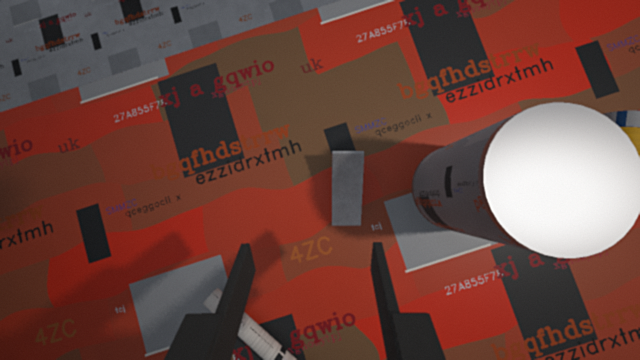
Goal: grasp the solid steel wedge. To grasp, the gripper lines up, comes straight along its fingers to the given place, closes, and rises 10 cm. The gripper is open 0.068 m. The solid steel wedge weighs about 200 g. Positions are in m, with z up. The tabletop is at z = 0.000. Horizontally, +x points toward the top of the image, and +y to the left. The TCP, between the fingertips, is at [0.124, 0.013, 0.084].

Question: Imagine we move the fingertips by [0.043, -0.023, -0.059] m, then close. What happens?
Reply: The fingers miss it, and close on air.

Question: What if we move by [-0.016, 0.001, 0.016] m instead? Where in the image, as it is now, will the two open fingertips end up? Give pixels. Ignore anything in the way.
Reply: [241, 296] and [374, 296]

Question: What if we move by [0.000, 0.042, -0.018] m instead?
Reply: [197, 251] and [301, 249]
